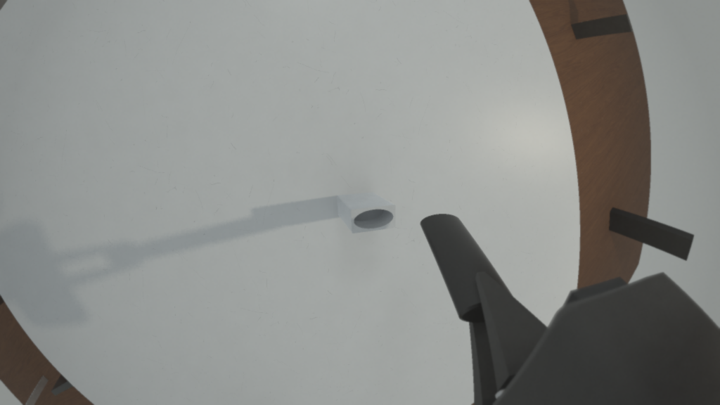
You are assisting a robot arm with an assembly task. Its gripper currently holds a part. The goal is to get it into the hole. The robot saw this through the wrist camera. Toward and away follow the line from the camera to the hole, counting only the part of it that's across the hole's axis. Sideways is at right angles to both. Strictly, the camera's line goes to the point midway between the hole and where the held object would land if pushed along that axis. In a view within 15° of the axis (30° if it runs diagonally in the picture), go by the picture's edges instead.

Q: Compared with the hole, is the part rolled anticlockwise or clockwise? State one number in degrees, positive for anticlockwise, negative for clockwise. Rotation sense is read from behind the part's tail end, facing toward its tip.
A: 0

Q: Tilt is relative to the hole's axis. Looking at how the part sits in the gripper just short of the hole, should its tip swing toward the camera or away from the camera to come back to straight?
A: Its tip should swing 9° toward the camera.

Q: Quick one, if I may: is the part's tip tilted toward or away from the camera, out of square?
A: Away

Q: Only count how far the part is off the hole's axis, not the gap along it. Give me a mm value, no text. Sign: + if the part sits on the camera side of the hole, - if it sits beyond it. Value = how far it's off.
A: -36.6

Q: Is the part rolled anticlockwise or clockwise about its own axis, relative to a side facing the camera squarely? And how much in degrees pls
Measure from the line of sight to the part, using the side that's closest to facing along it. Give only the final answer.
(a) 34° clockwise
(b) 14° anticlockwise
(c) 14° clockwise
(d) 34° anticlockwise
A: a

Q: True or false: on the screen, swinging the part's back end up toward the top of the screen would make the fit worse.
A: False

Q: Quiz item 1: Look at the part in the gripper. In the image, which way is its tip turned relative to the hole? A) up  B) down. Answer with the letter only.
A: A

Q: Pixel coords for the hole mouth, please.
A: (374, 219)

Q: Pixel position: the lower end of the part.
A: (440, 222)

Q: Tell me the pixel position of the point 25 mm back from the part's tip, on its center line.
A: (449, 238)

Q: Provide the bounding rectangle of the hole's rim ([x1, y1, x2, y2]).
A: [354, 209, 392, 228]

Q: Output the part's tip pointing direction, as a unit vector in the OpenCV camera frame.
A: [0.00, -0.39, 0.92]

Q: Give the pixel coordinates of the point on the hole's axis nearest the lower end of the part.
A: (386, 229)

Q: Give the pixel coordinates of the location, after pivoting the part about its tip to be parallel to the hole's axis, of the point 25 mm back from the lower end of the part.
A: (459, 232)

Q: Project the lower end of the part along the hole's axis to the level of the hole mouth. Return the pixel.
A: (423, 213)
